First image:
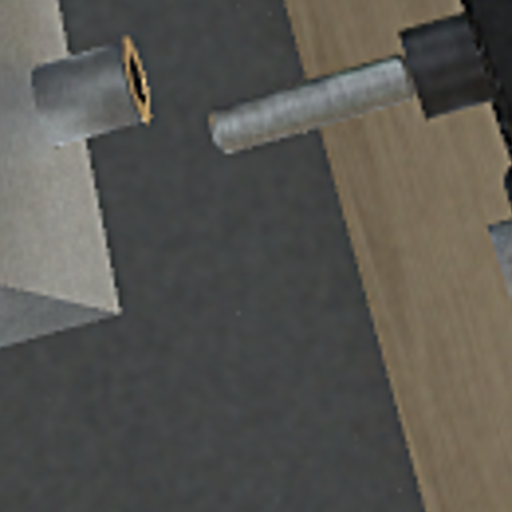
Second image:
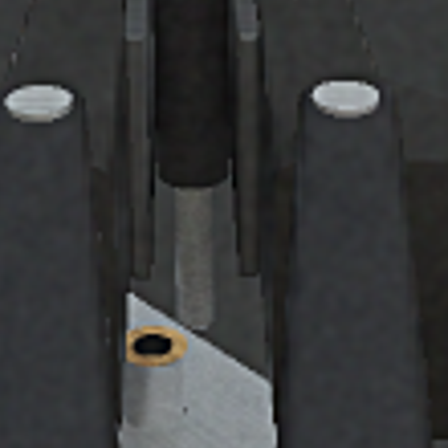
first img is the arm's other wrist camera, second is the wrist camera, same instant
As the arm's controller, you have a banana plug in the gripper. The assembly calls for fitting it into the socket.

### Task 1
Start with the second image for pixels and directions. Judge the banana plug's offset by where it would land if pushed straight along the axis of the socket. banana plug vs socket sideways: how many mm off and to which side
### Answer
4.7 mm, right
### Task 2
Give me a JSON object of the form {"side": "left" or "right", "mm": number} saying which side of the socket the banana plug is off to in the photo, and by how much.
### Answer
{"side": "right", "mm": 4.7}
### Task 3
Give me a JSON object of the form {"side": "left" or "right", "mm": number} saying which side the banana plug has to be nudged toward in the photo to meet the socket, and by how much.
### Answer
{"side": "left", "mm": 4.7}
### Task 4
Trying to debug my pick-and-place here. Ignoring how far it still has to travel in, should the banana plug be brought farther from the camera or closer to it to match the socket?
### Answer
Farther
